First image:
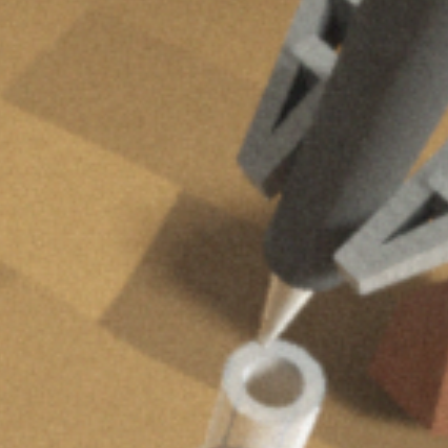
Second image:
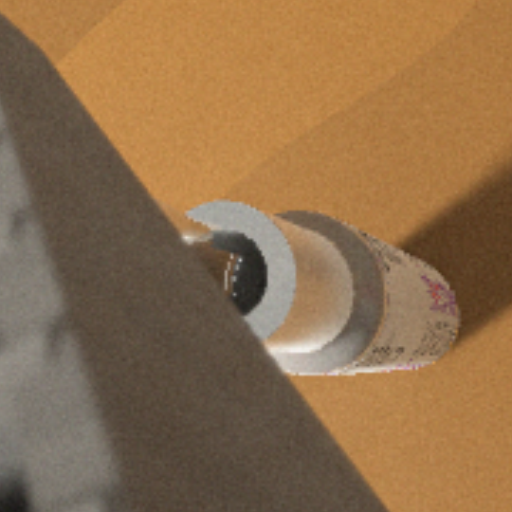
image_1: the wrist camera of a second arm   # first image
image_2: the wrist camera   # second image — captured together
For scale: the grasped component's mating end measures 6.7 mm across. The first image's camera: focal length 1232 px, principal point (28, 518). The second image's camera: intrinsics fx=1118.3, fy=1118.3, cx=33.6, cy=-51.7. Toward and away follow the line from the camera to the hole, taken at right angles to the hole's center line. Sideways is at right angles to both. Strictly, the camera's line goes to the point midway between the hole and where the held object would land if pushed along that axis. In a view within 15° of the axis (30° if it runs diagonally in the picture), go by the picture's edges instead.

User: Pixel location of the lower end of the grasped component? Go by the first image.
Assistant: (262, 344)

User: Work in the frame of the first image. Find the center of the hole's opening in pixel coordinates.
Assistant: (274, 381)

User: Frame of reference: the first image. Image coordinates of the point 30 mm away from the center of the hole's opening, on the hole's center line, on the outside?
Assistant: (318, 256)

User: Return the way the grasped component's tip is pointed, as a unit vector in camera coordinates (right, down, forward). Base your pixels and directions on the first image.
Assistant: [0.00, 0.24, 0.97]

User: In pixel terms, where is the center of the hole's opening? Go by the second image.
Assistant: (223, 274)

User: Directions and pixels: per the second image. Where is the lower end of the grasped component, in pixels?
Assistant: (205, 233)

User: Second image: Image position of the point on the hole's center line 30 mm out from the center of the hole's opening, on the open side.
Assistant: (115, 252)

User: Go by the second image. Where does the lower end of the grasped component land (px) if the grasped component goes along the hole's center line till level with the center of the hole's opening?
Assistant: (234, 242)

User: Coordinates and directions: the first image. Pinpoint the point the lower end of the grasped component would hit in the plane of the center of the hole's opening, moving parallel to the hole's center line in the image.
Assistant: (250, 380)

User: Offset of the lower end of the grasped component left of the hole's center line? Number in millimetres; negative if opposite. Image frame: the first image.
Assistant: 3.3

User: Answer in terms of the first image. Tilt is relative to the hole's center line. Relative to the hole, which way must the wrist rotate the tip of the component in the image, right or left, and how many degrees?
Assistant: Right, 3.8 degrees

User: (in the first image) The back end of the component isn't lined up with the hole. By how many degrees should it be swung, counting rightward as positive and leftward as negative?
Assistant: -3.8°

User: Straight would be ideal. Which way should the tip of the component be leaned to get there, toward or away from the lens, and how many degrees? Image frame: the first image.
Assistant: Toward the lens, 11.1°

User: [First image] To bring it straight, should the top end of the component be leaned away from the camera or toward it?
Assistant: Lean it 11.1 degrees away from the camera.
